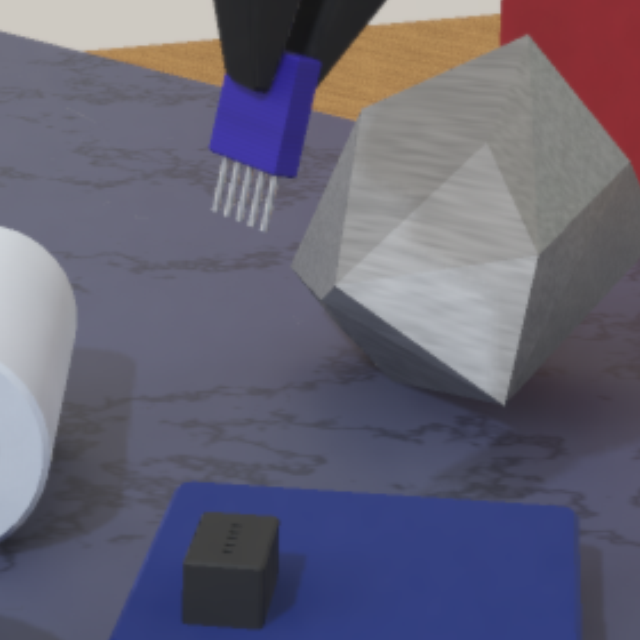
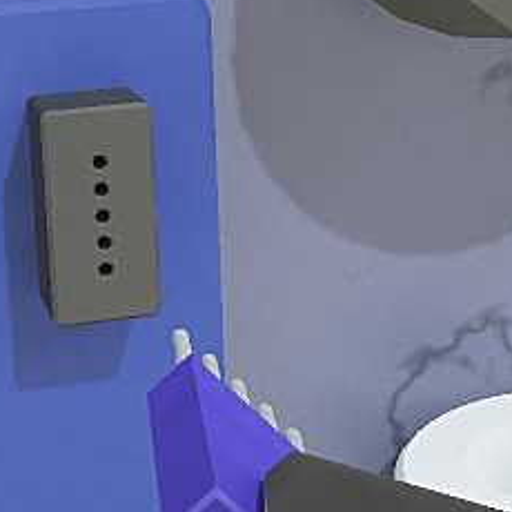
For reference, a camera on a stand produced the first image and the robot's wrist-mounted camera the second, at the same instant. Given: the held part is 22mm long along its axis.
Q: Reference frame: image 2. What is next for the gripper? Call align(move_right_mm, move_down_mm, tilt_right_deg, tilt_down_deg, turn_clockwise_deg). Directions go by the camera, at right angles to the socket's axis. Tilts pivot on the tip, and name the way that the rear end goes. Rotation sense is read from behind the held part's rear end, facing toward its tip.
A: align(0.1, 0.0, 10, -5, 43)
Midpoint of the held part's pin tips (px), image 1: (239, 220)
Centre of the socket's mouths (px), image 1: (232, 537)
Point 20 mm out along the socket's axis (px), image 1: (235, 386)
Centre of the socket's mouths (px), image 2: (103, 217)
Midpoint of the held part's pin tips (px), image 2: (236, 386)
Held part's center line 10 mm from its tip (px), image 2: (256, 468)
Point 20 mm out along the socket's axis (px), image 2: (155, 283)
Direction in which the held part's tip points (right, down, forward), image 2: [-0.03, -0.30, 0.95]
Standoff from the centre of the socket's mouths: 41.5 mm
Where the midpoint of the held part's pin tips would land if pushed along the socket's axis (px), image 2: (102, 216)
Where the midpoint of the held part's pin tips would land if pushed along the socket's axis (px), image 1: (232, 538)
